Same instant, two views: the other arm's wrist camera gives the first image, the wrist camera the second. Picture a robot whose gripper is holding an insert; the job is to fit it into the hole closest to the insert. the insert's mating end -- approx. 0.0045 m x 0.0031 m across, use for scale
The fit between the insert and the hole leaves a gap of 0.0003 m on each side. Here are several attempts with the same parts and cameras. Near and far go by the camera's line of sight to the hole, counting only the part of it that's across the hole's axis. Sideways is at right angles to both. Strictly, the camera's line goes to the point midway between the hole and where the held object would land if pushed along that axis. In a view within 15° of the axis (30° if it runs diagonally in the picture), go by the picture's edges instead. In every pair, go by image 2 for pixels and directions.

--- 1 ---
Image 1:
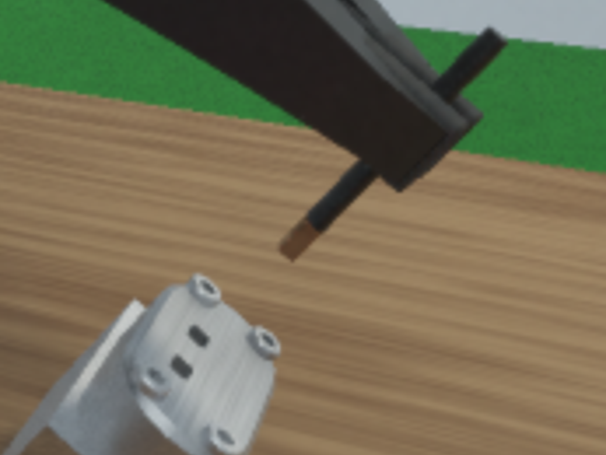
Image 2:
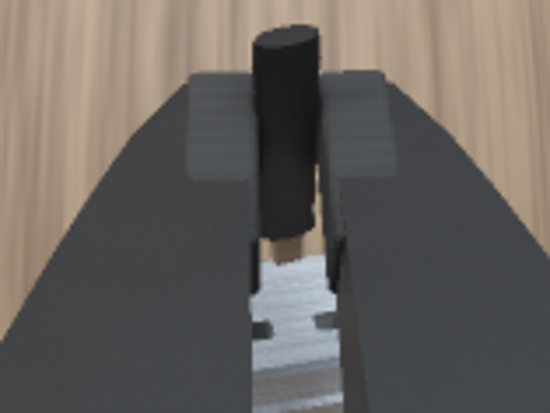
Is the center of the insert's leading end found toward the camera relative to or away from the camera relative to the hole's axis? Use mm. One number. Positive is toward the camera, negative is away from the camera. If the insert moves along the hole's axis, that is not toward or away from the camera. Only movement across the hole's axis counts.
-1.1

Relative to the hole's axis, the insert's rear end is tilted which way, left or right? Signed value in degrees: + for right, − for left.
-5

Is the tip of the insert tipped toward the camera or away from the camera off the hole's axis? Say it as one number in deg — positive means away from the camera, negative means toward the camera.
+1
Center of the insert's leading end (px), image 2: (287, 255)

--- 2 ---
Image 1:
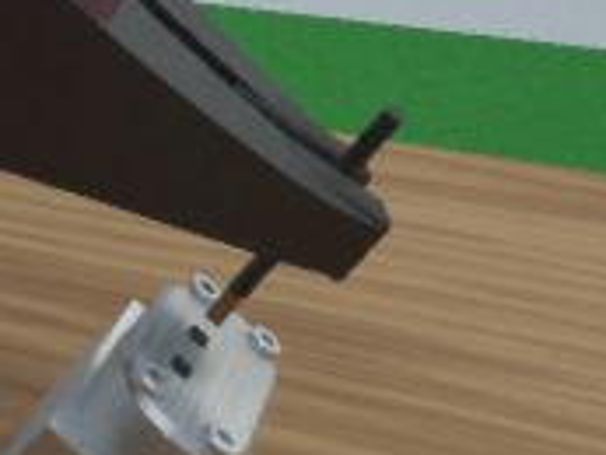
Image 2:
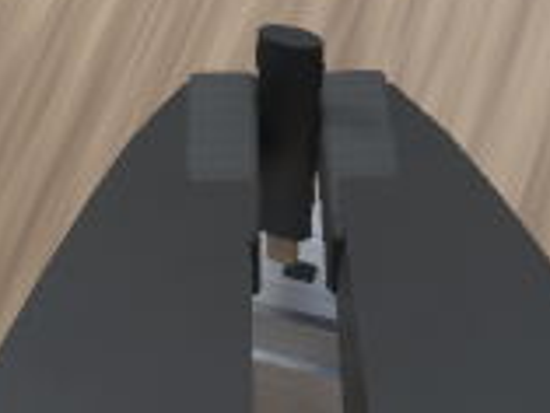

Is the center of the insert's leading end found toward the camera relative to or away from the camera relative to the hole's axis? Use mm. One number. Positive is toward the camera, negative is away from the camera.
-0.4

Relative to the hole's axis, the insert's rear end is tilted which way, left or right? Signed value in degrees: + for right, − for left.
-3

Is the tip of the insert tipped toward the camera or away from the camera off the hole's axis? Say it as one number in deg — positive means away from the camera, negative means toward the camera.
+2
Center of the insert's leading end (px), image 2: (283, 255)

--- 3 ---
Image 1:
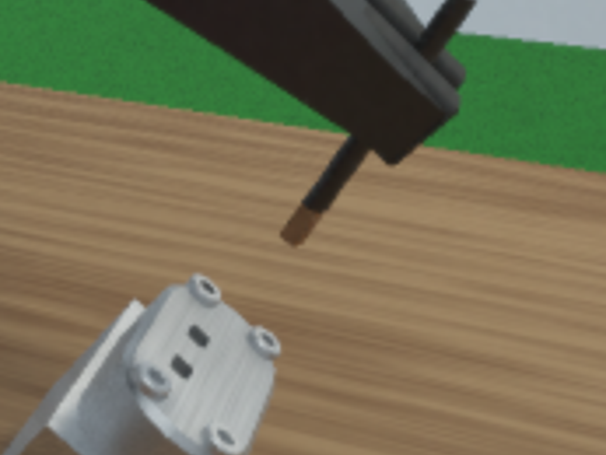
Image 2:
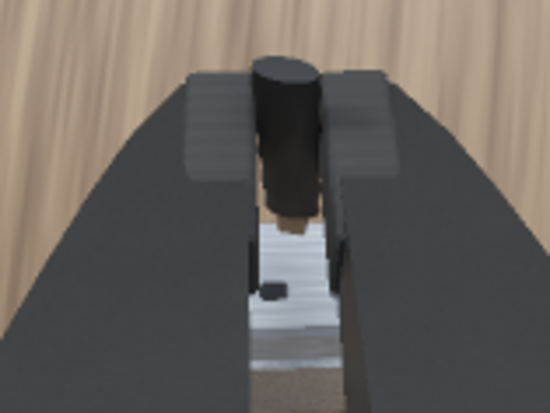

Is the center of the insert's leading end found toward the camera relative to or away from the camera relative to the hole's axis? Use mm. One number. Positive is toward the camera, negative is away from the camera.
+0.5

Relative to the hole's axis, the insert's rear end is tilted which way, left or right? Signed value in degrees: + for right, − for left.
-3

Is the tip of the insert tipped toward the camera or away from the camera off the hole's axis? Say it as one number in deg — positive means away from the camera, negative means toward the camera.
+8
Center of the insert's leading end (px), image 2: (292, 225)

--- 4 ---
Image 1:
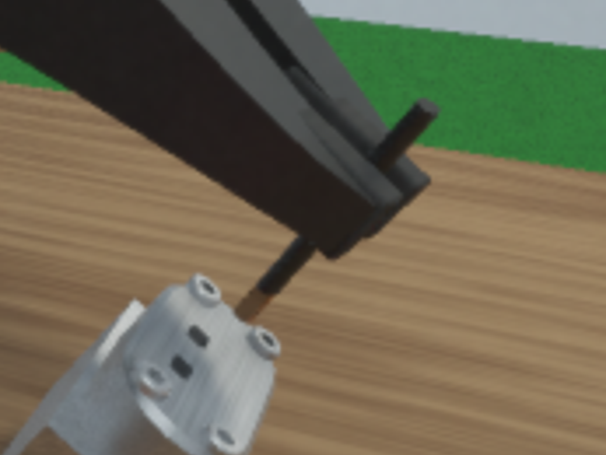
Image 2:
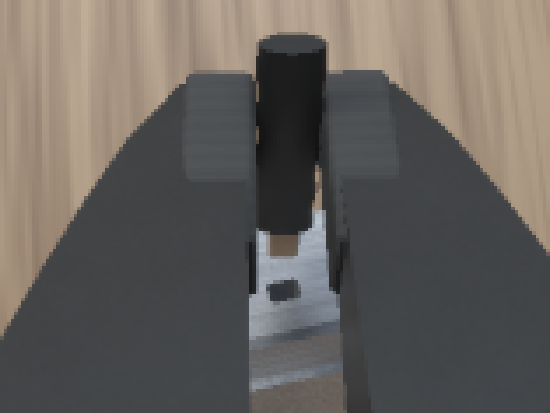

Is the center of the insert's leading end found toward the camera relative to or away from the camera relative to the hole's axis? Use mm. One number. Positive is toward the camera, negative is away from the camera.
-2.6

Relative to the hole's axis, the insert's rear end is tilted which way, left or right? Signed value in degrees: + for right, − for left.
0

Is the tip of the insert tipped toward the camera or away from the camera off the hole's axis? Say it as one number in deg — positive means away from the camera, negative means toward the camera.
+3
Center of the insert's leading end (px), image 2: (282, 248)

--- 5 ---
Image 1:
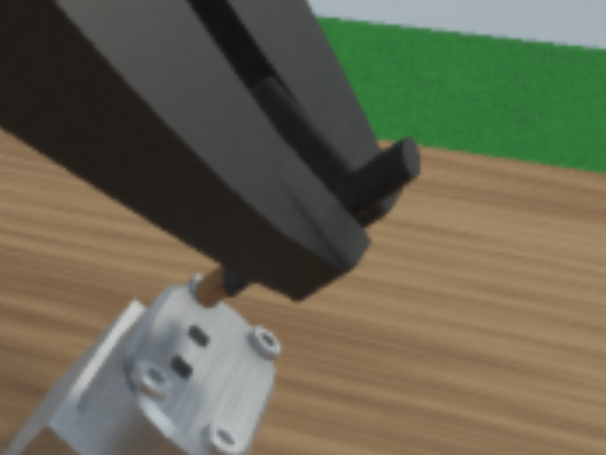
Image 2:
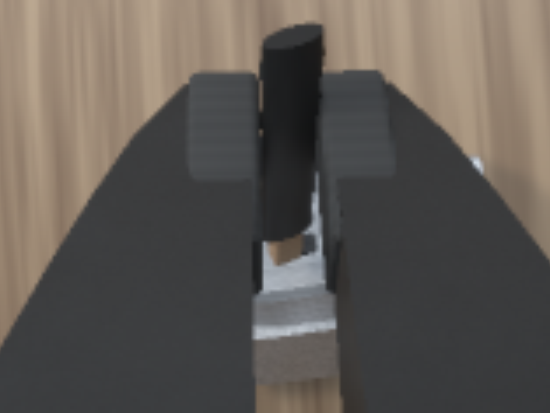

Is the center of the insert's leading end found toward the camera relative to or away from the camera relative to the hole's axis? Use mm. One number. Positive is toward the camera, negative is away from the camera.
+3.1

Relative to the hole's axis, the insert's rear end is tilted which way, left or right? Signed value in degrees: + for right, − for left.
+17

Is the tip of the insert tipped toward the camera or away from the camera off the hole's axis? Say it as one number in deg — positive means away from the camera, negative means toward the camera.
-3
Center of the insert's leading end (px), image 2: (285, 254)
